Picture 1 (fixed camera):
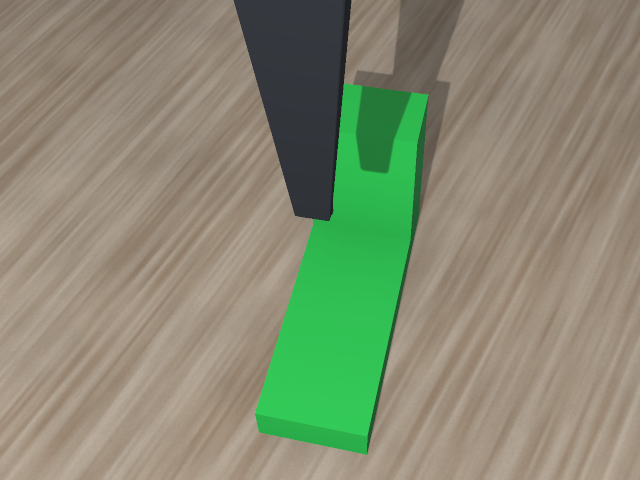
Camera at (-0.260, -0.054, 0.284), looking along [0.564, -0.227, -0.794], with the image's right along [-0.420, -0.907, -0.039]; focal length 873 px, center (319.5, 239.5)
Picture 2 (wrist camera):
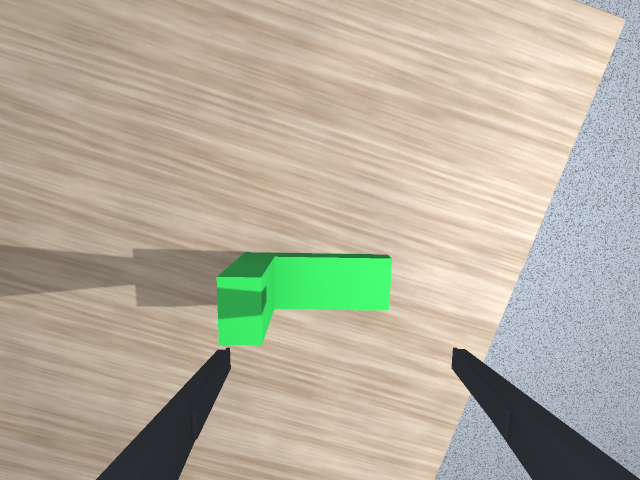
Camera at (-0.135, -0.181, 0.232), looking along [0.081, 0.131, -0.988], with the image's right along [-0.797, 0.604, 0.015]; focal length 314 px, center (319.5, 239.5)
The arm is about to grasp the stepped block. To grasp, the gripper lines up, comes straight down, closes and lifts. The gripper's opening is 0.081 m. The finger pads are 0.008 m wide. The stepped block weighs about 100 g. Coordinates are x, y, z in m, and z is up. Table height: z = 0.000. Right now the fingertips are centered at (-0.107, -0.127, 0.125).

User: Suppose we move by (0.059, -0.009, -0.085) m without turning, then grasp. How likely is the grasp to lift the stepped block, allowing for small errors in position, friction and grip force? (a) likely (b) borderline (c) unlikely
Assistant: b

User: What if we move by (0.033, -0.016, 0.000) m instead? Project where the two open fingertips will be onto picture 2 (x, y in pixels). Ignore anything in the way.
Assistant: (133, 377) and (354, 377)

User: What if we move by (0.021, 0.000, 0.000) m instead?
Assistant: (185, 390) and (404, 390)
